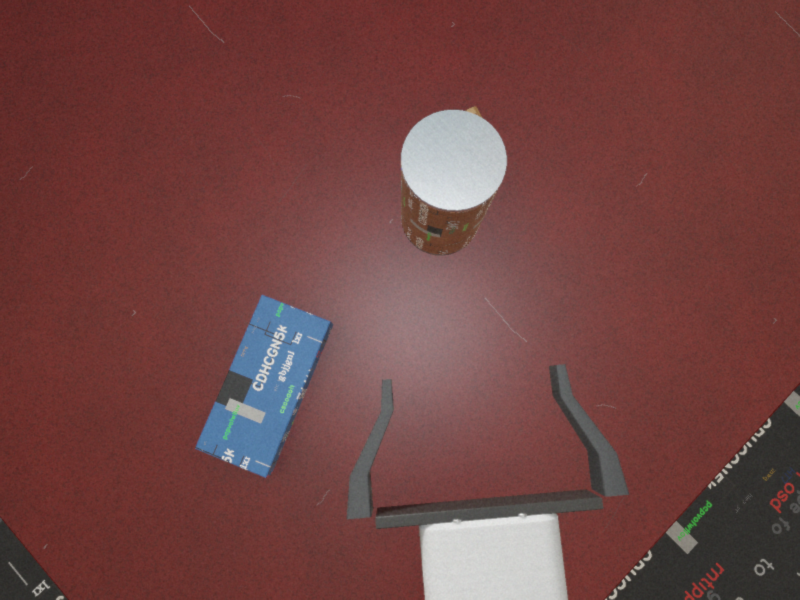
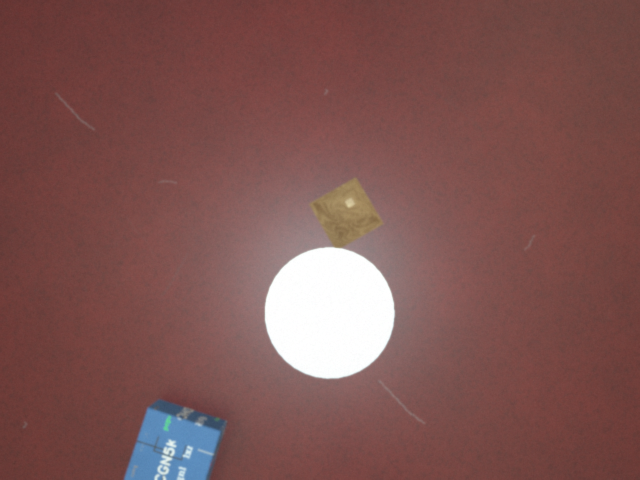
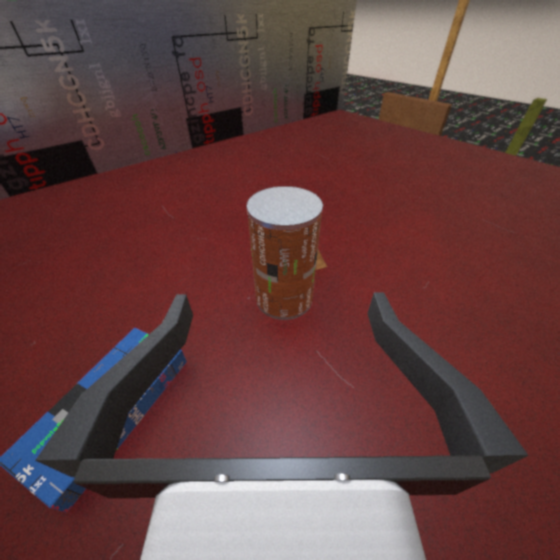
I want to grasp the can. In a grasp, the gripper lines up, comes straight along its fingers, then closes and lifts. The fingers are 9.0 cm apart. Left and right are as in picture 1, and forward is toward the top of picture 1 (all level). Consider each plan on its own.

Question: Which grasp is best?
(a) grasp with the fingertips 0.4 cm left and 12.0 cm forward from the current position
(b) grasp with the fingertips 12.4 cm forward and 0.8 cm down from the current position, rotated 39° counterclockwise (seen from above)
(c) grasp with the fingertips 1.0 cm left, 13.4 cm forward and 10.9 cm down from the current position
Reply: (c)

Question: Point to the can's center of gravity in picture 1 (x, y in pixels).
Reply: (445, 192)
